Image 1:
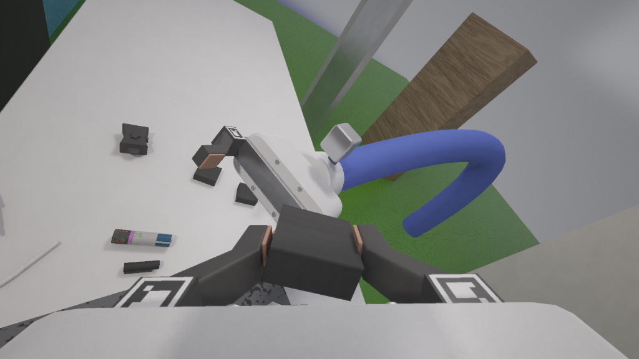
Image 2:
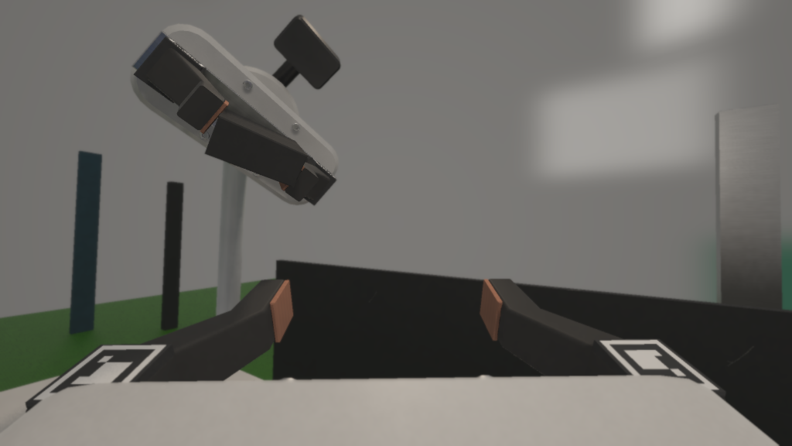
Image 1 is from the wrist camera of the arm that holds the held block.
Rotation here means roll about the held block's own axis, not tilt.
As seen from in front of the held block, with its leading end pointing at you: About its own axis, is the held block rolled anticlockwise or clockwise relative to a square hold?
Anticlockwise

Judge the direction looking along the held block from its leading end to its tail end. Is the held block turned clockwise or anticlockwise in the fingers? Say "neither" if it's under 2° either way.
Anticlockwise
